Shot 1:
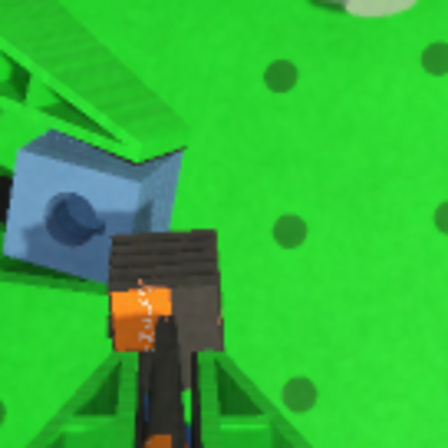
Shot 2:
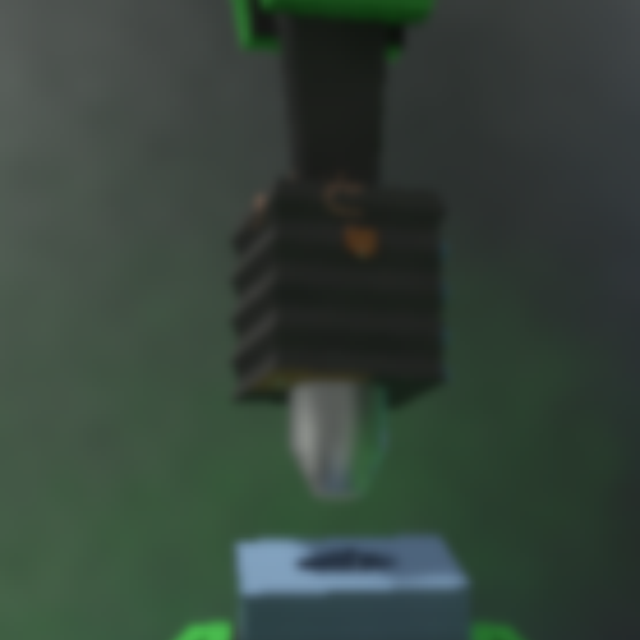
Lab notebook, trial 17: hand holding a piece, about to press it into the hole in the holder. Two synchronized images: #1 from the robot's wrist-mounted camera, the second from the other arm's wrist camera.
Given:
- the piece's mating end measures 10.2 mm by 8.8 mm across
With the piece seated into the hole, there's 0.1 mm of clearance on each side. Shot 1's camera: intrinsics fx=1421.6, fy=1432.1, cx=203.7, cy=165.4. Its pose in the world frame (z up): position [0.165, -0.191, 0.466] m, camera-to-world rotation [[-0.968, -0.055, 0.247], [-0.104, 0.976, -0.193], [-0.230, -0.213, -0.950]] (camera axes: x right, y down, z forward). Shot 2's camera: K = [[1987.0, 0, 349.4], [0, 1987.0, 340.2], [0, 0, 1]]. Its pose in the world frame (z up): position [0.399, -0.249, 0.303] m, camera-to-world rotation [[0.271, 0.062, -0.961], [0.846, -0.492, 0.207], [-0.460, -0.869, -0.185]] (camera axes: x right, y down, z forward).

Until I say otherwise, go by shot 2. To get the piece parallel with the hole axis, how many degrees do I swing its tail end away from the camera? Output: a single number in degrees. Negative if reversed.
-18

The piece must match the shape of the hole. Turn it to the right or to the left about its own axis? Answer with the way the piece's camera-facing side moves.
Left

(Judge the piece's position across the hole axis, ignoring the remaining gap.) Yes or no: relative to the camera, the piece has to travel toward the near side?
Yes

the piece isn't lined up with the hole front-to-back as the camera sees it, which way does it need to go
forward, toward the camera
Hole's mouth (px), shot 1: [70, 219]
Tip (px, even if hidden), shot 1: [167, 257]
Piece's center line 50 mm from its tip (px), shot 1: [168, 425]
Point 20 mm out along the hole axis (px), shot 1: [20, 259]
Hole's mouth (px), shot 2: [347, 562]
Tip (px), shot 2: [339, 495]
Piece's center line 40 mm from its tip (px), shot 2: [334, 84]
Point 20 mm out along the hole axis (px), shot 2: [342, 324]
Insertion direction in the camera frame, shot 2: [0.02, 1.00, 0.09]
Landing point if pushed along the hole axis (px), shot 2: [339, 524]
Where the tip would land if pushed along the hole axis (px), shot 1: [172, 251]

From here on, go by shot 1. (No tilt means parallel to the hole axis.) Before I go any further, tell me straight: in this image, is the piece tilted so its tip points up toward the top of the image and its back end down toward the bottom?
Yes

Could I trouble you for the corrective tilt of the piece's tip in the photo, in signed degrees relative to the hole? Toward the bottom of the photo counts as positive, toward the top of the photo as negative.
+5°
